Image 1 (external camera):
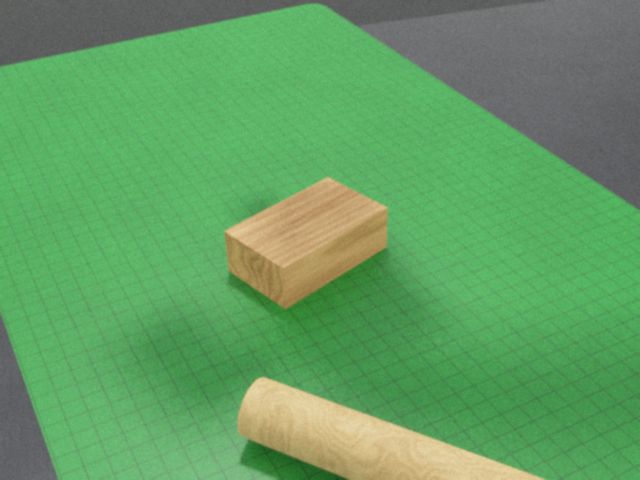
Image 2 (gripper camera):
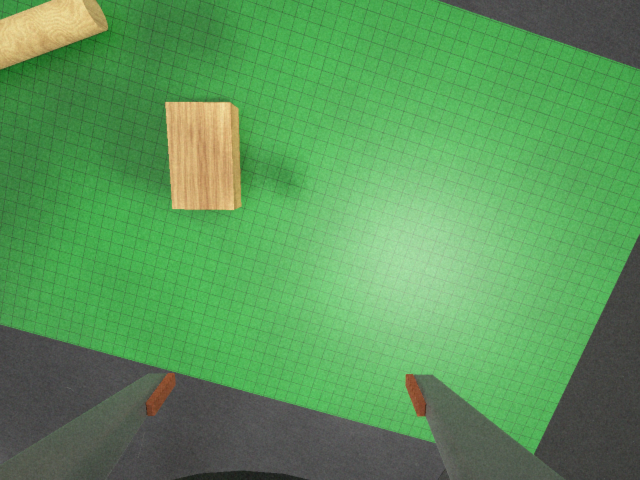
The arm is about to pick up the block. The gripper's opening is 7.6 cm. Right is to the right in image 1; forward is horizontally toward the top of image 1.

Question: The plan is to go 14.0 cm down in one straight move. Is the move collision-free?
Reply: Yes.
